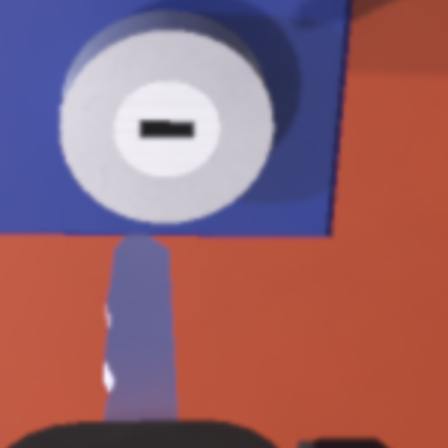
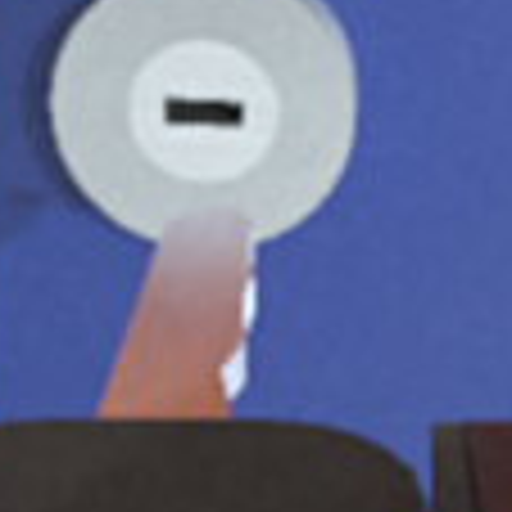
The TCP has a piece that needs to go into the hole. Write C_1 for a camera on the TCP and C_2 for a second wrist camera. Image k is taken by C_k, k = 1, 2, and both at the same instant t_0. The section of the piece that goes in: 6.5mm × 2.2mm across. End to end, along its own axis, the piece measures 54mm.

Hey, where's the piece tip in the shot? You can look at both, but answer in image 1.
[137, 243]
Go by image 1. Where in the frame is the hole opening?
[167, 129]
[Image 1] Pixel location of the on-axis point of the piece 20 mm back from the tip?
[138, 362]
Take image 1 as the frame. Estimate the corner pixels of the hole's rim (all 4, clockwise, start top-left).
[138, 119], [195, 120], [194, 139], [138, 138]
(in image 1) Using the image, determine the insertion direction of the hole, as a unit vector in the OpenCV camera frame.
[-0.05, -0.38, 0.93]
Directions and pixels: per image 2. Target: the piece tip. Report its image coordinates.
[221, 222]
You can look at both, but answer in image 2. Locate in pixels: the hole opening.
[203, 112]
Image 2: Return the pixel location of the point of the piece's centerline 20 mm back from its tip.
[187, 353]
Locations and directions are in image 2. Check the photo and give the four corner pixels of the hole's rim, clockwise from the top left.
[163, 96], [244, 100], [243, 128], [163, 124]
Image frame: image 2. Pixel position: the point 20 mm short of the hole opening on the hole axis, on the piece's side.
[171, 201]
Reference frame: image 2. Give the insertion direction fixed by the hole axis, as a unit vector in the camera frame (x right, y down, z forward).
[0.00, -0.34, 0.94]
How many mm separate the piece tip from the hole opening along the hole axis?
25 mm
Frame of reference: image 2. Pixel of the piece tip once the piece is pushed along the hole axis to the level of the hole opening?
[252, 105]
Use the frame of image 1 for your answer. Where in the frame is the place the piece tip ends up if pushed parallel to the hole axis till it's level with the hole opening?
[132, 135]
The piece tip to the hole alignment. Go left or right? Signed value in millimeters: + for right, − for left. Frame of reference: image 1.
4
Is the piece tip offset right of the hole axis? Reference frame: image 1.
No
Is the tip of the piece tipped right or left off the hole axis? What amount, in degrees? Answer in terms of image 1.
1° right
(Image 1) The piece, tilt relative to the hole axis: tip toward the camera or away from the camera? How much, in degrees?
2° toward
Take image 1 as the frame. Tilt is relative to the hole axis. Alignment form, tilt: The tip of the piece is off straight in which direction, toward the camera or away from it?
The tip is off straight by 2° toward the camera.
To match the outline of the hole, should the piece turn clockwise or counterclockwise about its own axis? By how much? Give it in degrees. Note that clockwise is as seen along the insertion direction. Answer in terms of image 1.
2° clockwise
